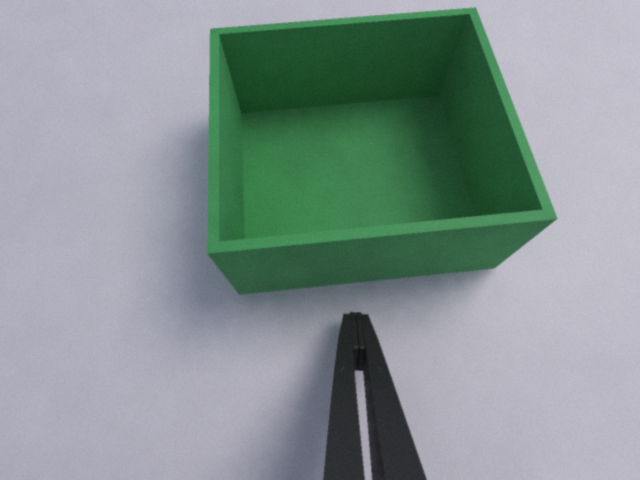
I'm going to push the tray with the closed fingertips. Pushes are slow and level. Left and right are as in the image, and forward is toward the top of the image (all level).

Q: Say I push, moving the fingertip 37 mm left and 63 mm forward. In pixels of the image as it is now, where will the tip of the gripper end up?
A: (276, 197)

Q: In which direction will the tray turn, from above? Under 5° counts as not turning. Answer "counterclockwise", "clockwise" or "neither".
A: clockwise
